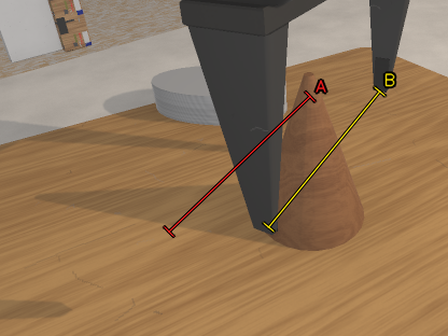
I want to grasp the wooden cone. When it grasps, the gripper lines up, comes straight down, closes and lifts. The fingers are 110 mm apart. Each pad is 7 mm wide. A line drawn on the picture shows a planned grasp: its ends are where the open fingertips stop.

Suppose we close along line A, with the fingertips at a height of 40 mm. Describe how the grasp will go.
The fingers miss it, and close on air.
